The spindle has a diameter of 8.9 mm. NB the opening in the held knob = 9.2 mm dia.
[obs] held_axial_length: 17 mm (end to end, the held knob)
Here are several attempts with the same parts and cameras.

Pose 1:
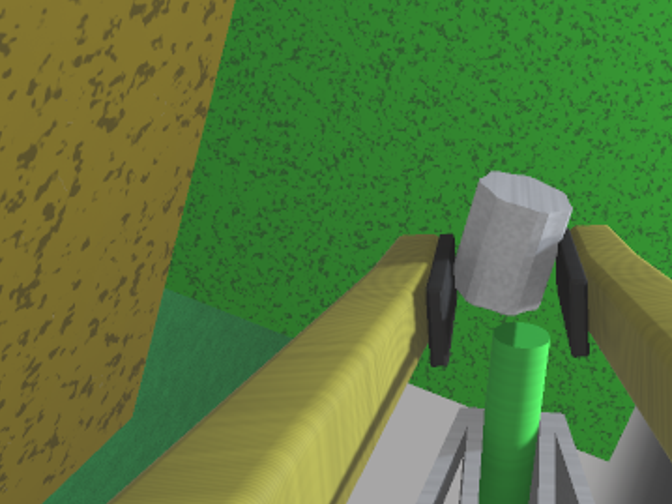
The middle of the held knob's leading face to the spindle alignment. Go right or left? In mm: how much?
4.9 mm right
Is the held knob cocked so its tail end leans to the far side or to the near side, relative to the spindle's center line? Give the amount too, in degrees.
4° to the near side
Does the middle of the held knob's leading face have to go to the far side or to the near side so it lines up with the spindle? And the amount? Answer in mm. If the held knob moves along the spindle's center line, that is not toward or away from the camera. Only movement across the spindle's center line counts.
3.8 mm to the near side

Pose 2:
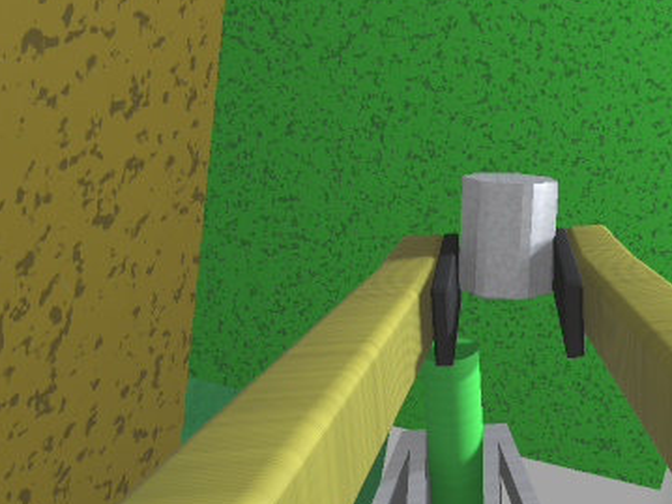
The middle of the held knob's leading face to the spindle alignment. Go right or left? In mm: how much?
9.1 mm left
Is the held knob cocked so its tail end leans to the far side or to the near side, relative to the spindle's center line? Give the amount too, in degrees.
5° to the far side
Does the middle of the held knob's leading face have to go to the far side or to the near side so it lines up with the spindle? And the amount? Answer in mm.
1.0 mm to the near side

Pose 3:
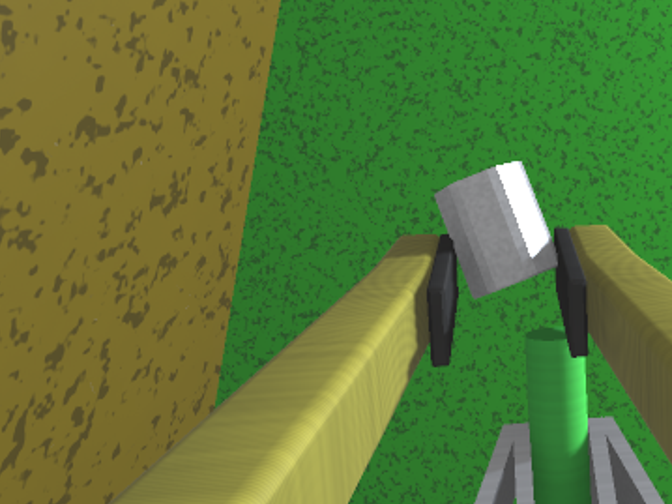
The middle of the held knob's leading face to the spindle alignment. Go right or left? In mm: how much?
5.2 mm right
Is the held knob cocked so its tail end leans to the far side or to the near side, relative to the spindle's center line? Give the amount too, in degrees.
7° to the far side
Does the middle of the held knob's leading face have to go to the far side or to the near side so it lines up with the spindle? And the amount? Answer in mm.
4.4 mm to the near side

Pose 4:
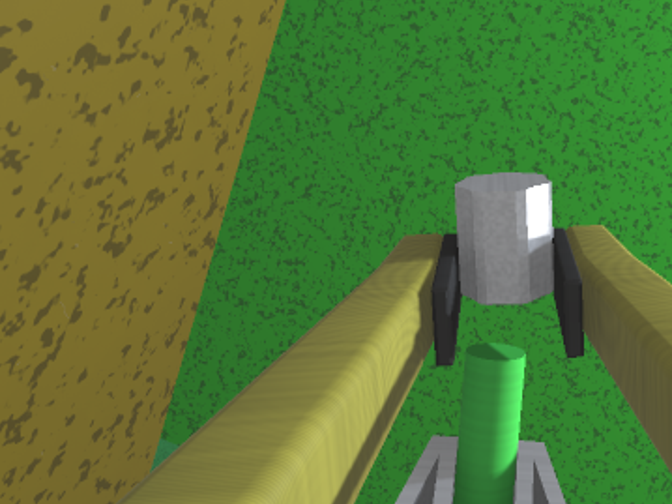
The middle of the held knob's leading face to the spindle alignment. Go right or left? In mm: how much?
1.1 mm left
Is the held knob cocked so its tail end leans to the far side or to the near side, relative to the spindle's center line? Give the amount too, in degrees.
8° to the near side
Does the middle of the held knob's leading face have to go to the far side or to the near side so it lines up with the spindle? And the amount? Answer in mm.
7.6 mm to the near side
